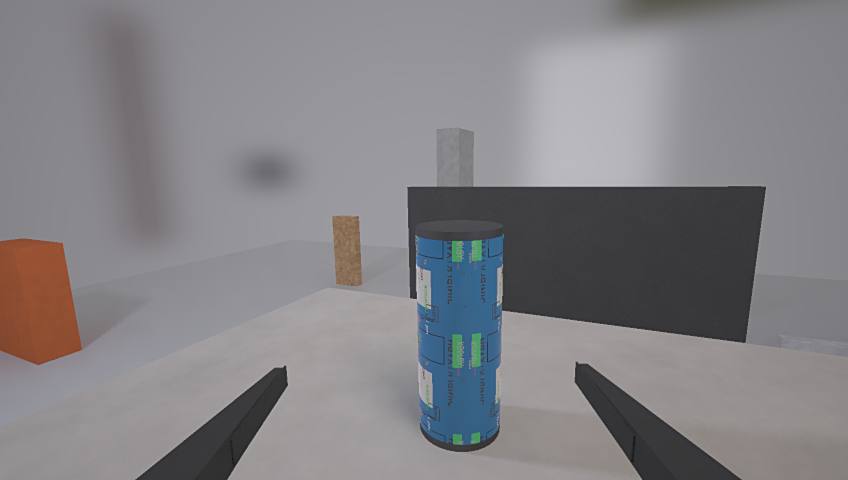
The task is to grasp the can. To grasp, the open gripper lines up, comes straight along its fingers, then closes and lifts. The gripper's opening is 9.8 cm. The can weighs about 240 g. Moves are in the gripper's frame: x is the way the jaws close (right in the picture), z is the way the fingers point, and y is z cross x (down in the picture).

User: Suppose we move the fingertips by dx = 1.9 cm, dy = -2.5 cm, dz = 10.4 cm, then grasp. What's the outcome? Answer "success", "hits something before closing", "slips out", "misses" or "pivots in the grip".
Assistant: success

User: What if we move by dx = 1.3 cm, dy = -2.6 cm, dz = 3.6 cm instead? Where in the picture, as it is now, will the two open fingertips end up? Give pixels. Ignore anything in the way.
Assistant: (344, 273) and (577, 269)

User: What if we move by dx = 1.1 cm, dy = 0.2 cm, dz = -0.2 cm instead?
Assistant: (316, 382) and (608, 379)

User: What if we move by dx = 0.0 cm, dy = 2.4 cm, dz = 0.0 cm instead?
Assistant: (292, 438) and (571, 435)

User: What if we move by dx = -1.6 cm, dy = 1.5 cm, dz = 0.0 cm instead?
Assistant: (246, 415) and (527, 412)

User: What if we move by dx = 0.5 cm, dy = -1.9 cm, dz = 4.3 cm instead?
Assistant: (329, 285) and (551, 281)

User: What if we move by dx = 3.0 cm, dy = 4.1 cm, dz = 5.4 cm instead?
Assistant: (393, 395) and (591, 393)
